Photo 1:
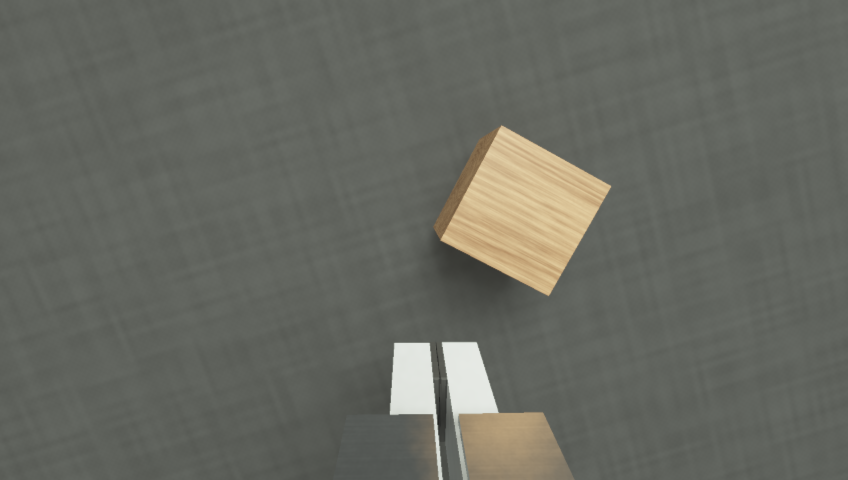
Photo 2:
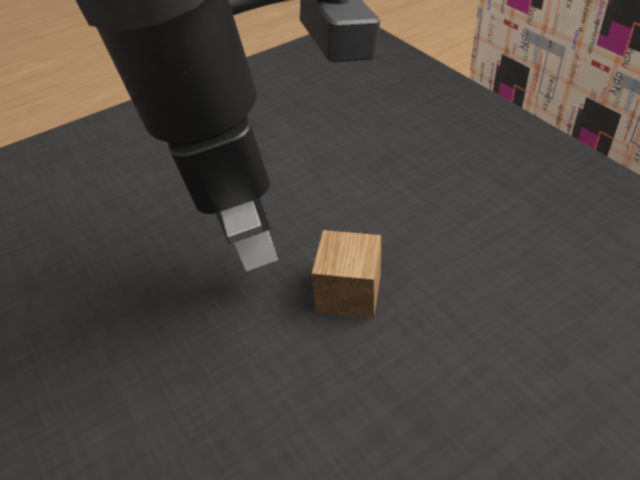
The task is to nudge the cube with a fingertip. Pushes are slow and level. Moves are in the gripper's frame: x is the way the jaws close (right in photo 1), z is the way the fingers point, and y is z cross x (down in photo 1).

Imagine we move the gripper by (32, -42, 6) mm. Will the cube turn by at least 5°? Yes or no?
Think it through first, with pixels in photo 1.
The push goes from (434, 370) to (525, 256).
In photo 1, it goes mostly up.
The center of mass is at (510, 209). Projected to the push's height, it's at (520, 211).
The push's line passes right of the center of mass.
Pushing up, right of the center of mass, turns it counterclockwise.
Answer: Yes

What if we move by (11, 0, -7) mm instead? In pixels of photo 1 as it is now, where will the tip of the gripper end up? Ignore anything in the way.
(467, 382)

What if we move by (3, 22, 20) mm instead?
(437, 388)

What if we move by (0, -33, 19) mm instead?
(433, 267)

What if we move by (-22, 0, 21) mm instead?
(378, 341)

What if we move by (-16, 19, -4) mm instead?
(390, 422)

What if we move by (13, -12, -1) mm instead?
(472, 342)
